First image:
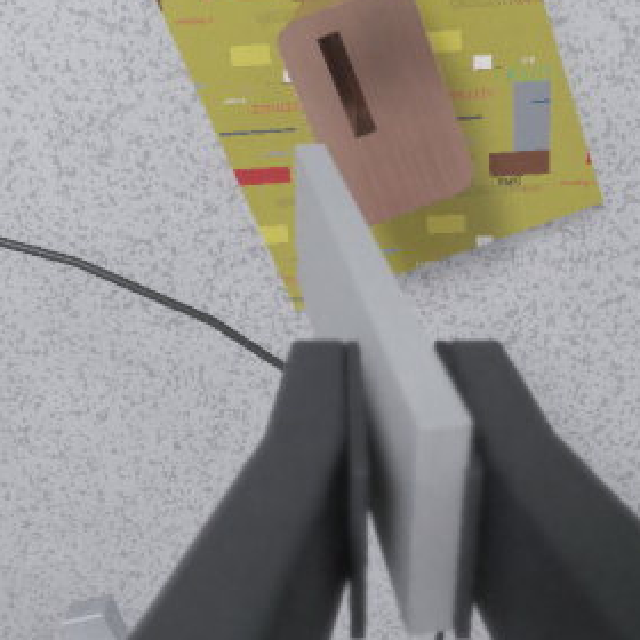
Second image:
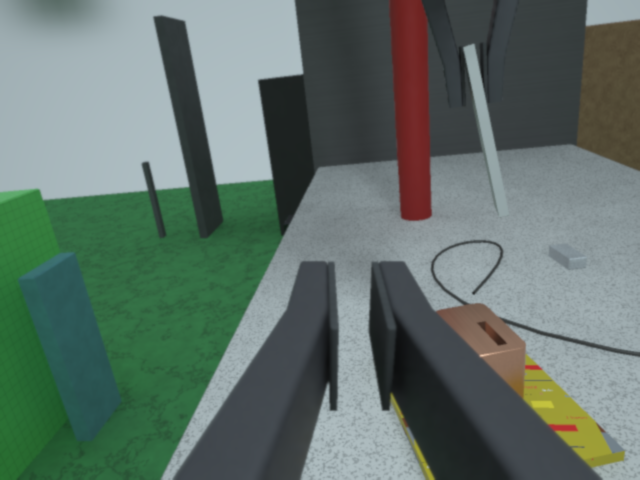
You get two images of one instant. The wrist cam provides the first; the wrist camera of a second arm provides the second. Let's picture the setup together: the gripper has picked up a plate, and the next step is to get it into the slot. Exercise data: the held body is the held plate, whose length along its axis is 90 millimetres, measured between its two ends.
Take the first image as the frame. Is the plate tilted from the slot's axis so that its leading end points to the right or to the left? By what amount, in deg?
left, 11°
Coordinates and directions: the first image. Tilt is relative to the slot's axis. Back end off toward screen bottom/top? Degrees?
Toward screen bottom, 3°
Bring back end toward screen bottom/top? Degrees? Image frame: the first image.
Toward screen top, 3°
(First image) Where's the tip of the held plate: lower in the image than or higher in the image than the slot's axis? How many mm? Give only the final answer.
lower, 9.6 mm
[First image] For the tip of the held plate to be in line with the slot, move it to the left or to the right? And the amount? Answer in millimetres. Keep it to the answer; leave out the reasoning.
right, 5.3 mm
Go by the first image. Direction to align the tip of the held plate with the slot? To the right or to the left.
right
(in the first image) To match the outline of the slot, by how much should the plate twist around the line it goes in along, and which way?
Anticlockwise, 22°.
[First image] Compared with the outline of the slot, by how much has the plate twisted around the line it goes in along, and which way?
Clockwise, 22°.
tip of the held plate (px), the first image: (309, 212)
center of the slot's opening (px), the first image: (347, 85)
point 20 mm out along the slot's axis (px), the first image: (345, 101)
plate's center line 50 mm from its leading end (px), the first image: (361, 342)
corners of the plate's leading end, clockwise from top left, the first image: (294, 144), (323, 143), (323, 276), (296, 278)
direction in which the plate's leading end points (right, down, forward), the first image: [-0.16, -0.44, 0.89]
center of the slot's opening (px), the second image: (491, 332)
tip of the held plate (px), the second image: (501, 210)
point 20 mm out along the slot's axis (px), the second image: (491, 303)
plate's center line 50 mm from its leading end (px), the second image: (483, 123)
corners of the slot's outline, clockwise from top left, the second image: (476, 322), (485, 321), (507, 343), (498, 345)
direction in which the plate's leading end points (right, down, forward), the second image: [0.29, 0.93, 0.24]
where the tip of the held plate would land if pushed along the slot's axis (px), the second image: (498, 324)
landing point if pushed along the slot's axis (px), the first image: (326, 123)
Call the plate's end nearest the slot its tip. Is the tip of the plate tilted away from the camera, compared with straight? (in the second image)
No
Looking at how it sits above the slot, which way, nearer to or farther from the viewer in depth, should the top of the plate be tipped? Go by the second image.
Toward the viewer
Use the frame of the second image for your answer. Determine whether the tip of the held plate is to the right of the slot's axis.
yes
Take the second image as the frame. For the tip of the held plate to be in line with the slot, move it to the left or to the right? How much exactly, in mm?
left, 4.2 mm
